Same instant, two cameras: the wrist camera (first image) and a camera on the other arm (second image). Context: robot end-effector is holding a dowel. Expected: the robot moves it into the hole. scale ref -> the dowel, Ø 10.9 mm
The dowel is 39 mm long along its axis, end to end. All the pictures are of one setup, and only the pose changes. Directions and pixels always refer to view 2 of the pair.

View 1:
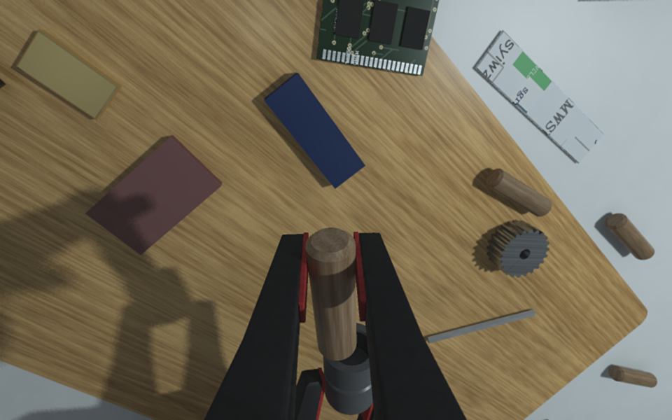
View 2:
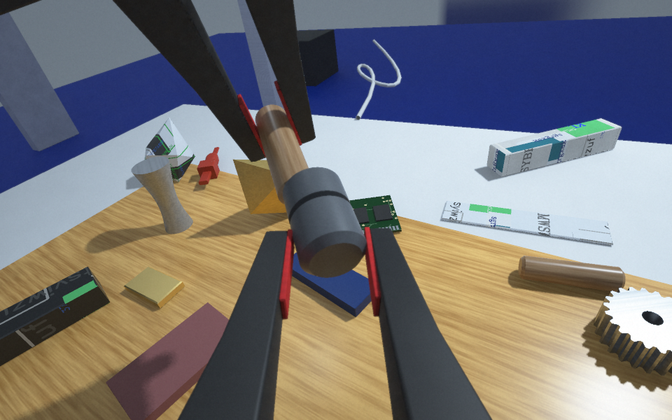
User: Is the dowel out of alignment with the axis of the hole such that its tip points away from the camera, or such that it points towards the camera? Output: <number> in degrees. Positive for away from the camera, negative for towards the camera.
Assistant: 2

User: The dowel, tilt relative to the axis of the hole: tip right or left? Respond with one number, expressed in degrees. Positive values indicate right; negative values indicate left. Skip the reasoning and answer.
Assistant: 2

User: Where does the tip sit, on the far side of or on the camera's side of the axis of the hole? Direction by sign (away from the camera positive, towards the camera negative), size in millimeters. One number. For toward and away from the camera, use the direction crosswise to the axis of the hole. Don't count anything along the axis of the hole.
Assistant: 0.4

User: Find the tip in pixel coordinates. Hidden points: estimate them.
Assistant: [298, 195]

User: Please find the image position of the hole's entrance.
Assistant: [312, 191]

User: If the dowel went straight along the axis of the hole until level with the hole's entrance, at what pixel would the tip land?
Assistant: [298, 196]

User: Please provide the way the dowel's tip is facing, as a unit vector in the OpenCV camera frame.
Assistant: [0.31, 0.70, -0.64]

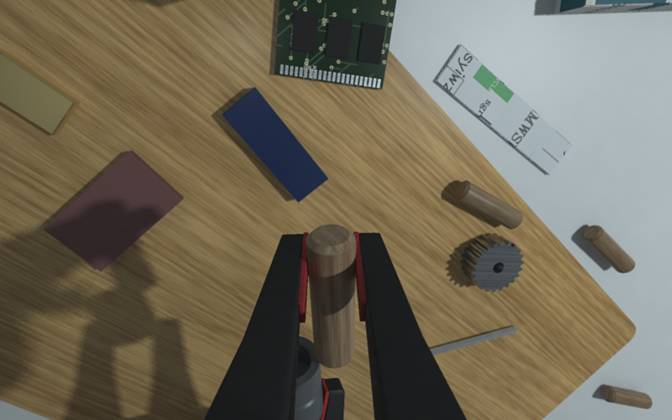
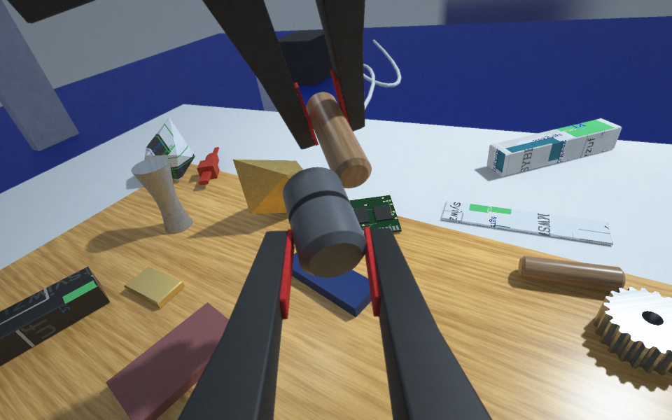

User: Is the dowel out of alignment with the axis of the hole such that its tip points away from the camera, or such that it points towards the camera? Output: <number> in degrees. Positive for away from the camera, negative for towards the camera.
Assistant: 0

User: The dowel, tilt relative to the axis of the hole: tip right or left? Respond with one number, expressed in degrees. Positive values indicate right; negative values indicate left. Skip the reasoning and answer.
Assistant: 0

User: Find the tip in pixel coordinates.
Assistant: [354, 176]

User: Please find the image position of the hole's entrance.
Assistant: [312, 191]

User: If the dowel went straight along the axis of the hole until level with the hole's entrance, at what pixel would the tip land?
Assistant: [355, 178]

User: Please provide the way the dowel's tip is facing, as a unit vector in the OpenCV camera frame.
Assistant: [0.26, 0.69, -0.67]
